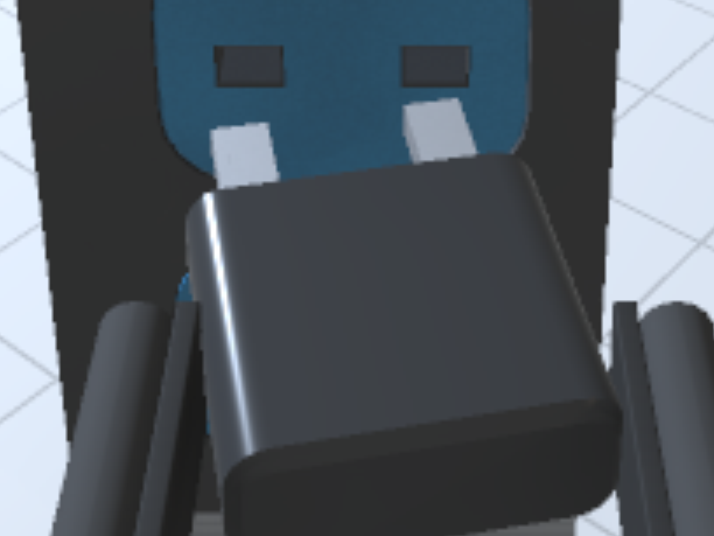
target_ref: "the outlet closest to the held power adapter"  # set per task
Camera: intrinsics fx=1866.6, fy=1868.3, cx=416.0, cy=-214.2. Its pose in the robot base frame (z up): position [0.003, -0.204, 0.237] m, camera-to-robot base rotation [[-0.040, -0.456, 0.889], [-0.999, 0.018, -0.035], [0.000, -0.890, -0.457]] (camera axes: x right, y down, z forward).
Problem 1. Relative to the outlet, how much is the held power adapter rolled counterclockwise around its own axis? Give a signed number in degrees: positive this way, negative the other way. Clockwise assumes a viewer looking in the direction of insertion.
0
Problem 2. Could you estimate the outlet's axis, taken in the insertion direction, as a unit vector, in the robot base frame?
[1.00, -0.04, 0.00]
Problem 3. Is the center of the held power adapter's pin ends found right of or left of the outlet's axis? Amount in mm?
Left, 0.4 mm
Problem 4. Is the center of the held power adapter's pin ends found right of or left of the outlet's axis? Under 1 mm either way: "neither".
neither
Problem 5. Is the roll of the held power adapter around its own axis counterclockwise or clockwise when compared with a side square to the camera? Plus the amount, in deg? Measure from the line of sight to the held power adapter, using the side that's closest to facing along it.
Clockwise, 10°
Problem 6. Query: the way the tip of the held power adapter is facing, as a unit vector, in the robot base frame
[0.99, 0.16, 0.03]
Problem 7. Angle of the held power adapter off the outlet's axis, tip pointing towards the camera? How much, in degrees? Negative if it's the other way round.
1
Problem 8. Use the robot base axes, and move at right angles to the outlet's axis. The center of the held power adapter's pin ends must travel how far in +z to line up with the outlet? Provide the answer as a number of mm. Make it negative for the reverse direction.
0.8
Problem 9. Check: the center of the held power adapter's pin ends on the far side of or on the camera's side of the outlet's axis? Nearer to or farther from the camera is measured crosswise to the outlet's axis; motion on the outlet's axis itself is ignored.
Far side
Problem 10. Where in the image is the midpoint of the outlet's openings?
(342, 66)
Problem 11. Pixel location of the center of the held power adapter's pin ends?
(335, 124)
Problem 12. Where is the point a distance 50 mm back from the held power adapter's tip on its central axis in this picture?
(425, 470)
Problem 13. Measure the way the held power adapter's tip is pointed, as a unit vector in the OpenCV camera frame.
[-0.20, -0.47, 0.86]
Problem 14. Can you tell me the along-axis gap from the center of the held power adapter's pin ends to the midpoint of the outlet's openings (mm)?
10.1 mm
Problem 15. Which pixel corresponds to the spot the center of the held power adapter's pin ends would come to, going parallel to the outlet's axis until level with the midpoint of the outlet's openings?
(338, 72)
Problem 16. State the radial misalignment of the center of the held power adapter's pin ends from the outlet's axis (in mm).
1.0 mm
